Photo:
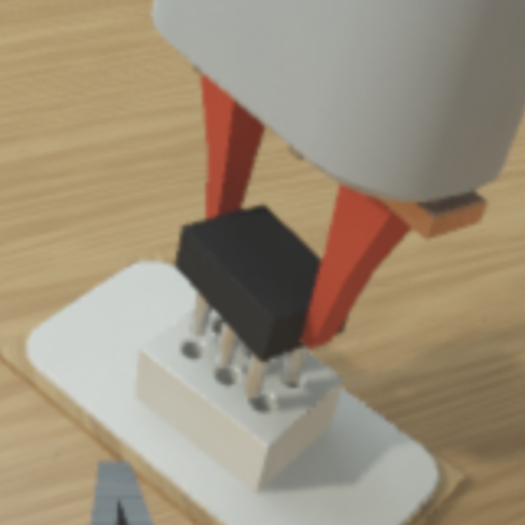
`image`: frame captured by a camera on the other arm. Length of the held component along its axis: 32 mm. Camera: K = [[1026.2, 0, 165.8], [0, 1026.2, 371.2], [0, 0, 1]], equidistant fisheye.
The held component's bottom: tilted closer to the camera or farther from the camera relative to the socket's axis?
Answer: Closer
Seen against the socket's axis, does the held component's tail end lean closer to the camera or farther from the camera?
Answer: Farther
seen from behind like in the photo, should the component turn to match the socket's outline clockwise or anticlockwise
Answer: anticlockwise
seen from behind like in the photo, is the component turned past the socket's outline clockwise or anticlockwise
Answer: clockwise
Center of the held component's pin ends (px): (243, 353)
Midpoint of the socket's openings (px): (242, 362)
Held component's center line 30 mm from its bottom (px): (267, 262)
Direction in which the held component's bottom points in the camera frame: [-0.14, 0.70, 0.70]
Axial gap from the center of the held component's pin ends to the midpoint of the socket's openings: 5.0 mm
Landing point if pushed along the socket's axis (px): (240, 366)
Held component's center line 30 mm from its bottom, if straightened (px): (260, 268)
